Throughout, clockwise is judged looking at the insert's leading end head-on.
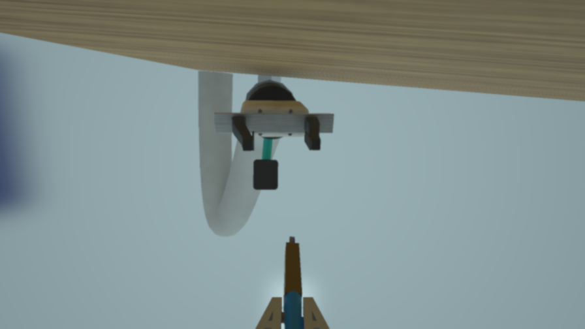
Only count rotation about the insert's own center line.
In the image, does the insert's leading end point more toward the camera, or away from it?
away
